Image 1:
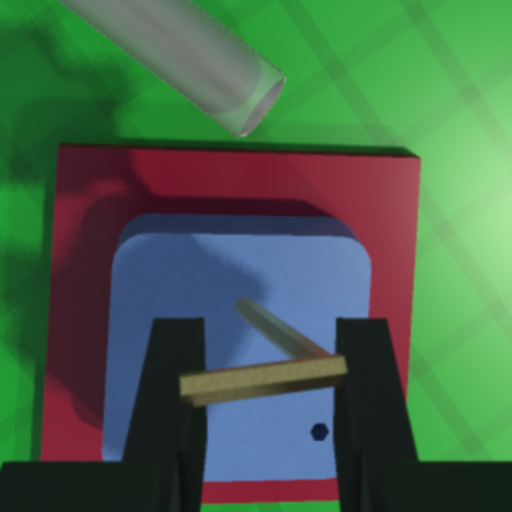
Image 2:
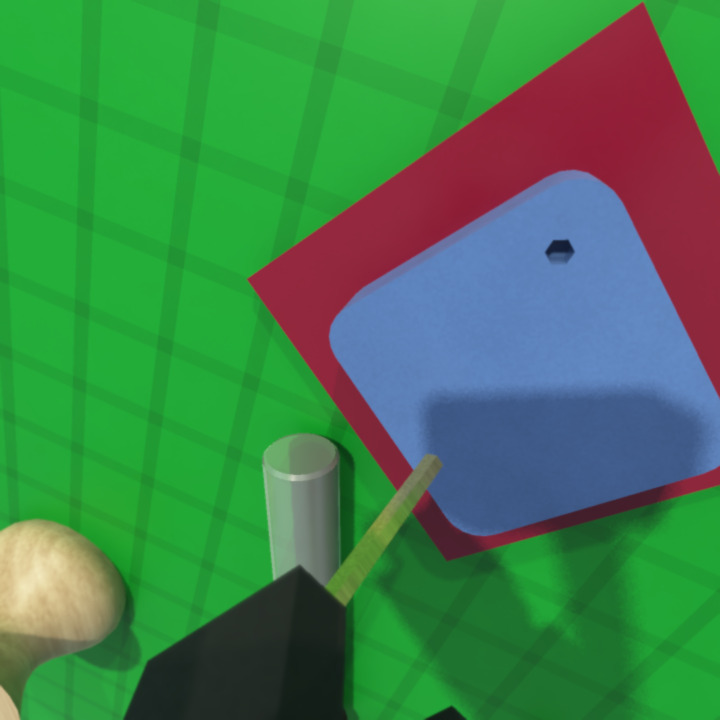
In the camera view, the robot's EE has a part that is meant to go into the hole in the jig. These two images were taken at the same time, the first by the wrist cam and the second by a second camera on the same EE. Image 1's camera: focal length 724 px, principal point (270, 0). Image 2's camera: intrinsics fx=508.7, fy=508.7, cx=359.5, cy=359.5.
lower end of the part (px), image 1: (243, 305)
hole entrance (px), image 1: (319, 432)
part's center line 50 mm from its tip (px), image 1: (314, 360)
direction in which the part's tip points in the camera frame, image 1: [-0.23, 0.24, 0.94]
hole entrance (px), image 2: (559, 252)
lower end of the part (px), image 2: (433, 461)
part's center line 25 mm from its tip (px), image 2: (359, 563)
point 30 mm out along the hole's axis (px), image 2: (581, 317)
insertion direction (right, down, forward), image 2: [0.26, -0.42, 0.87]
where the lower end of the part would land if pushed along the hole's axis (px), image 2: (441, 426)
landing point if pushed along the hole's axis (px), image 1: (239, 282)
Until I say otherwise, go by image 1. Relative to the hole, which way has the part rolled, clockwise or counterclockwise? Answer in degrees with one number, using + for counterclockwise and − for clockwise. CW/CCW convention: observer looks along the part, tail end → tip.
4
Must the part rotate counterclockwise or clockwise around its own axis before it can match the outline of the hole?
clockwise
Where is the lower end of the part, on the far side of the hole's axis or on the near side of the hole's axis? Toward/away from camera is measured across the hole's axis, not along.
near side
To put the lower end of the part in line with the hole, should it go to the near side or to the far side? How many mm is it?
far side, 38.2 mm
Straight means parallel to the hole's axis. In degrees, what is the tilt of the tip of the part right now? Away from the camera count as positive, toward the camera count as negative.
+13°
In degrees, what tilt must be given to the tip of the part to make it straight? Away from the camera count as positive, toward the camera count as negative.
-13°
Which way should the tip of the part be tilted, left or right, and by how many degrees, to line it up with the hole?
Right, 11 degrees
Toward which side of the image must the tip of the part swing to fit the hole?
Right
